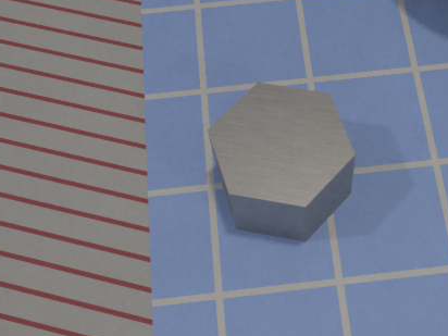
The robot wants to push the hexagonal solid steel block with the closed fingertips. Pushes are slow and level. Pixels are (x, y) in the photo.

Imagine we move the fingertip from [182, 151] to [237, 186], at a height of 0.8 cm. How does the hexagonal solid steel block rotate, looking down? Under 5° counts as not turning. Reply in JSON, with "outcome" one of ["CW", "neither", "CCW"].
{"outcome": "CCW"}

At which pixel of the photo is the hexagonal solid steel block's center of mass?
[282, 163]

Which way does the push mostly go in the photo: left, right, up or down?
right
